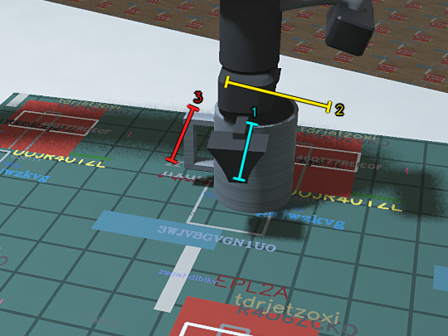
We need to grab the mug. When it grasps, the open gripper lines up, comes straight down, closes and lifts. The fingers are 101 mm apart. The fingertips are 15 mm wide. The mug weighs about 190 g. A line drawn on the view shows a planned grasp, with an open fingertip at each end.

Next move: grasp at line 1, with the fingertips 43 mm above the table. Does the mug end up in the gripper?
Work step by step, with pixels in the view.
Open fingertips: (239, 179) and (252, 123)
Way in: clear.
The fingers overlap it by 42 mm from their tips.
Width at the pads: 70 mm
Once gripped, the pads press on it head-on.
Weight: about 190 g
Center of mass: (247, 156), 2 mm horizontally from the middle of where it's gripped
The pads can hold that.
Answer: Yes
